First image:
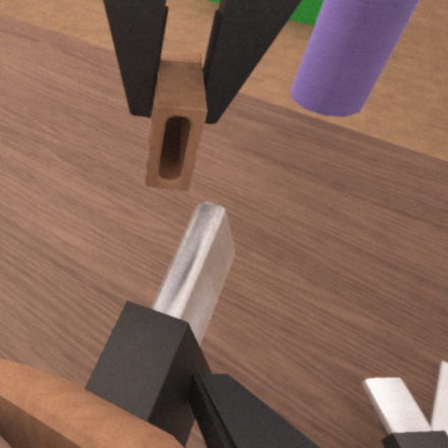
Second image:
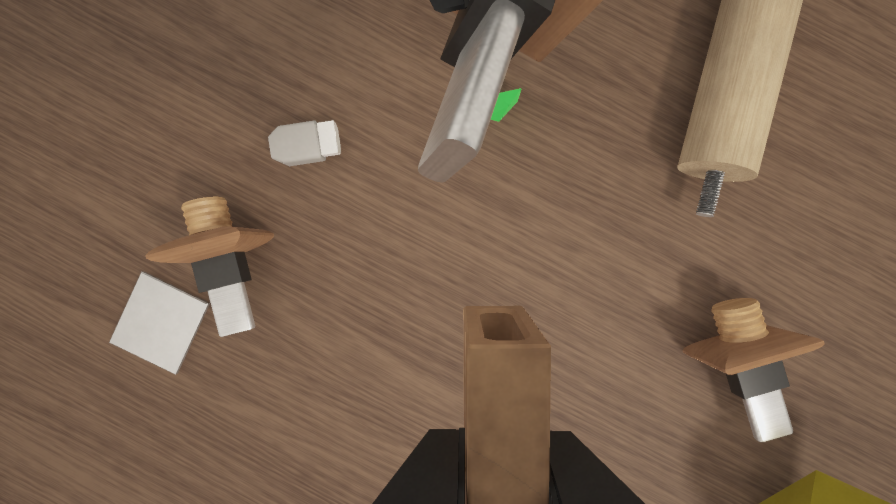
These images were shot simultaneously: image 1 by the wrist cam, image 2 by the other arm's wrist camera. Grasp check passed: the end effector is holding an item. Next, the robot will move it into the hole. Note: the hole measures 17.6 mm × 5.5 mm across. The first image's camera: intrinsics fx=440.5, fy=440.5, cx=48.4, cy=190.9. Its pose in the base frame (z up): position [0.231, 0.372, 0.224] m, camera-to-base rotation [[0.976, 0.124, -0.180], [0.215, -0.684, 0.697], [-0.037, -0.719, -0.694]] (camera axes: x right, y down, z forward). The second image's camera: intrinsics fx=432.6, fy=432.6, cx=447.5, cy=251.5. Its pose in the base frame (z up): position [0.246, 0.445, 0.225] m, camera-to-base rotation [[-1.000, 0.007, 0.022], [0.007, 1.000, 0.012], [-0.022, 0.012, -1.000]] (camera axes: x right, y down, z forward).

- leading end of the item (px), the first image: (217, 228)
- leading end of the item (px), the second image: (444, 163)

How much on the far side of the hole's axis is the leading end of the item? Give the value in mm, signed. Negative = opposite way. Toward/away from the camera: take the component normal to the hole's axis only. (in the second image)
0.3
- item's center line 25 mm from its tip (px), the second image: (492, 28)

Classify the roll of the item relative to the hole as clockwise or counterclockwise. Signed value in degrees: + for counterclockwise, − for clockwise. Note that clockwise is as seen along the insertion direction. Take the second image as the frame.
18
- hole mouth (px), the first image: (173, 151)
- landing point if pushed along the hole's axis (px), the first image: (210, 157)
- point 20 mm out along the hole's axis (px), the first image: (173, 207)
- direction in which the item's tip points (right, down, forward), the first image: [0.49, -0.77, 0.41]

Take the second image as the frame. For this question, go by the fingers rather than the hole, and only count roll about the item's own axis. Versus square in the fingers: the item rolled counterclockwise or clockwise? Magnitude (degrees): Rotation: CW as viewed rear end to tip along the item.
counterclockwise, 27°
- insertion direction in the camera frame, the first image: [0.22, -0.62, 0.75]
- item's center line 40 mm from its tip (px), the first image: (129, 440)

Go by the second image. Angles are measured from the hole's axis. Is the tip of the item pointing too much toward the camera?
Yes
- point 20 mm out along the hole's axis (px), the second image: (500, 189)
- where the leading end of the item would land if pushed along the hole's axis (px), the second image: (446, 321)
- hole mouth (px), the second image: (500, 321)

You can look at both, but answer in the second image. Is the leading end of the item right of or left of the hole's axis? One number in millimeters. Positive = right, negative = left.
-8.3
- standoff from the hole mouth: 24.1 mm
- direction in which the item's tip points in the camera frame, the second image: [-0.31, 0.92, -0.23]
